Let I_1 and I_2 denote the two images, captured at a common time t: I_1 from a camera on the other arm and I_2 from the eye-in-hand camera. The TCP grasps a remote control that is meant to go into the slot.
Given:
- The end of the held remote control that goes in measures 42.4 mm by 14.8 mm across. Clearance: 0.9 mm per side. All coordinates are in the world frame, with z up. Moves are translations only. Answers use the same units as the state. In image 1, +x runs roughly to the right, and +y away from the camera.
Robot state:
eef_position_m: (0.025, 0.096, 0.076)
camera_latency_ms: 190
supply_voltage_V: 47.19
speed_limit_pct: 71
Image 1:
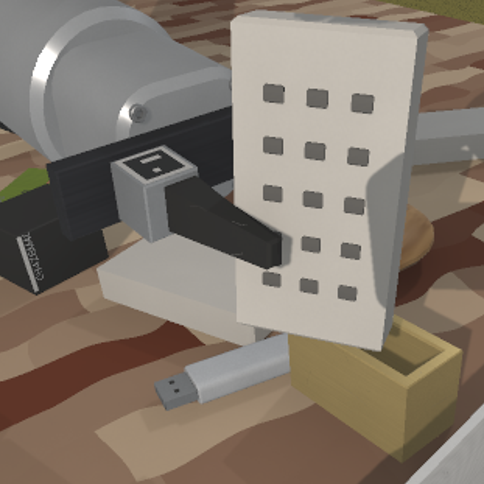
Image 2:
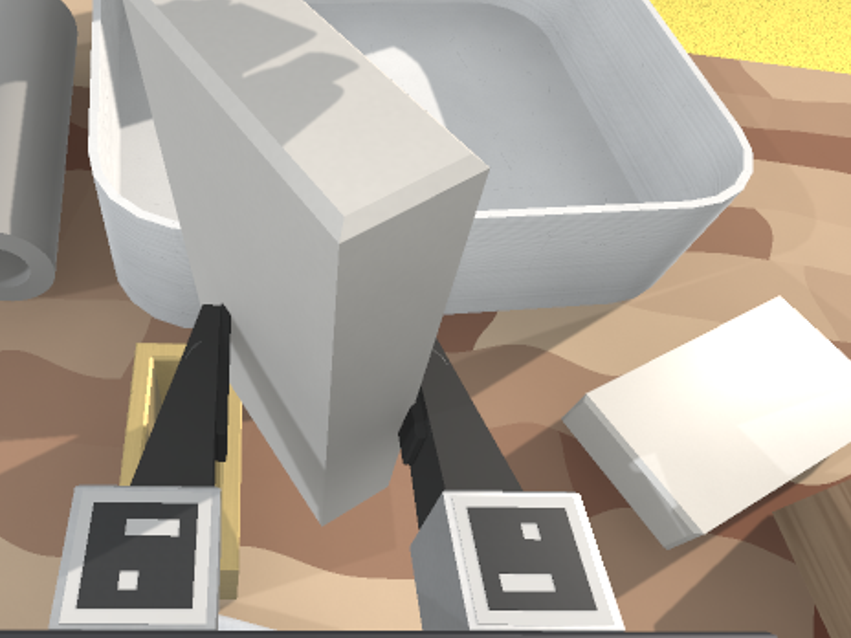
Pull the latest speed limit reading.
71%

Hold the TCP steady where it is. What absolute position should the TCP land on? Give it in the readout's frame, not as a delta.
(0.025, 0.096, 0.076)

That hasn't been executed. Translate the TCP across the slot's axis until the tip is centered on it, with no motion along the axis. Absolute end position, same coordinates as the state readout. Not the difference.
(0.044, 0.110, 0.076)
